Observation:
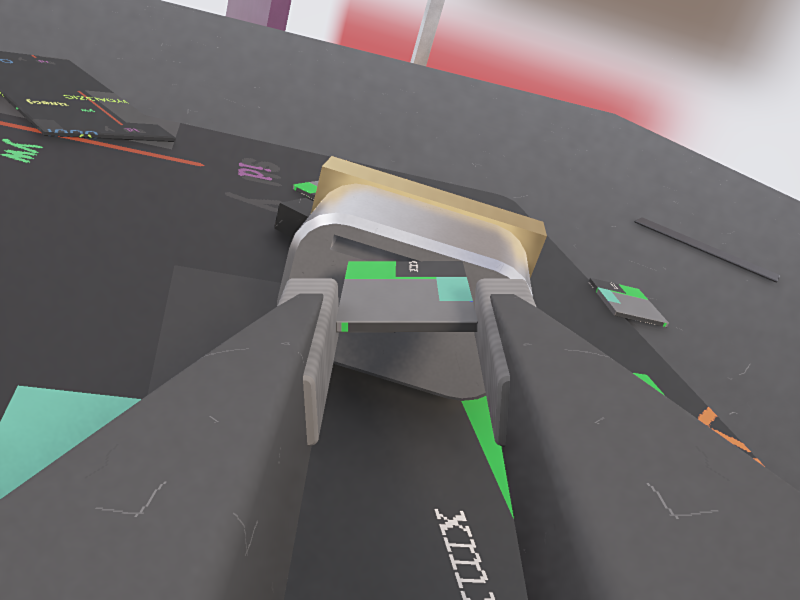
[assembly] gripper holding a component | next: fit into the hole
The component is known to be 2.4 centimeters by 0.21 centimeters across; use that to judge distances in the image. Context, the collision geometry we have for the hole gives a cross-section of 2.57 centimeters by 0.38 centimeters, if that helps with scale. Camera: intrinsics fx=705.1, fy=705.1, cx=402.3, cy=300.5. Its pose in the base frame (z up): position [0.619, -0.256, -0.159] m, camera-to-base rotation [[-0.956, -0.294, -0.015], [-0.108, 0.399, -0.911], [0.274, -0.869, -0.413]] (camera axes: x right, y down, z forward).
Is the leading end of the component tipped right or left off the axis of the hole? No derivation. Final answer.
Left
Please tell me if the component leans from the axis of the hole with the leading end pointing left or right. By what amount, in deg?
Left, 6°
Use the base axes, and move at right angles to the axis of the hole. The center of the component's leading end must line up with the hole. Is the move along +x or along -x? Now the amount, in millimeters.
+x, 4.6 mm
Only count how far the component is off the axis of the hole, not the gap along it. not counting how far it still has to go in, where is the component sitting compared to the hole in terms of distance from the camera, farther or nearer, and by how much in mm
nearer, 4.0 mm
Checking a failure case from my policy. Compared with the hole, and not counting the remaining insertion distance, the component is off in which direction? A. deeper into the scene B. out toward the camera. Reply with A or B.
B
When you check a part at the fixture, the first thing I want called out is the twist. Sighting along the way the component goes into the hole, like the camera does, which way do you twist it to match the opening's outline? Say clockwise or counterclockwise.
clockwise
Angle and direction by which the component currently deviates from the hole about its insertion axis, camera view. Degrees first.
16° counterclockwise
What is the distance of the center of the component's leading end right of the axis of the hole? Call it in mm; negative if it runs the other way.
+4.5
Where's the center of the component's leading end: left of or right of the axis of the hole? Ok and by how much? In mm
Right, 4.5 mm
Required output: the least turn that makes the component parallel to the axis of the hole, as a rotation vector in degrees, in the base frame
[-4, 0, -6]
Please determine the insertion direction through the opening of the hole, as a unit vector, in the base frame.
[0.00, -1.00, 0.00]
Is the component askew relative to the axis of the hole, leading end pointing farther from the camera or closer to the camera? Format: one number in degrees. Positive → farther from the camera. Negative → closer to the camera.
+4
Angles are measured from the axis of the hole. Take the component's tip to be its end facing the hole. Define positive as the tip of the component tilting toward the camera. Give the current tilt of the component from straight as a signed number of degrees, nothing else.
-4
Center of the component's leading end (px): (405, 265)
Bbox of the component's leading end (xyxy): [348, 260, 462, 270]
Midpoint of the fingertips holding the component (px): (406, 306)
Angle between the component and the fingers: 3°
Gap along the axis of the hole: 10.4 mm
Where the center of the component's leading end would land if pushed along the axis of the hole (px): (410, 249)
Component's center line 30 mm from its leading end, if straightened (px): (387, 327)
